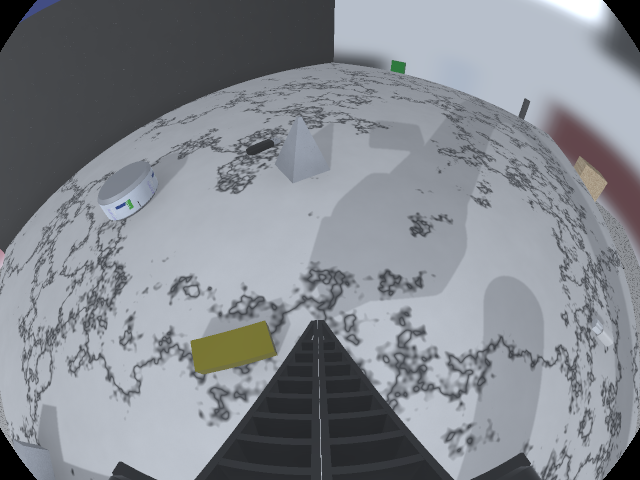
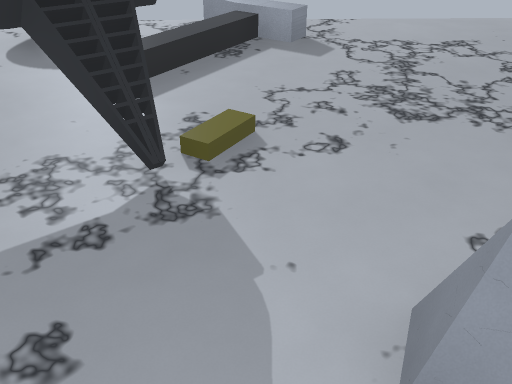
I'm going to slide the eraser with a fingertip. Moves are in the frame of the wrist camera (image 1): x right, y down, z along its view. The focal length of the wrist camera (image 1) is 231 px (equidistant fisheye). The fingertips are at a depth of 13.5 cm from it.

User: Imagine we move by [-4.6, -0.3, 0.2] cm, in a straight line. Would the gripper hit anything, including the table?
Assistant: Yes
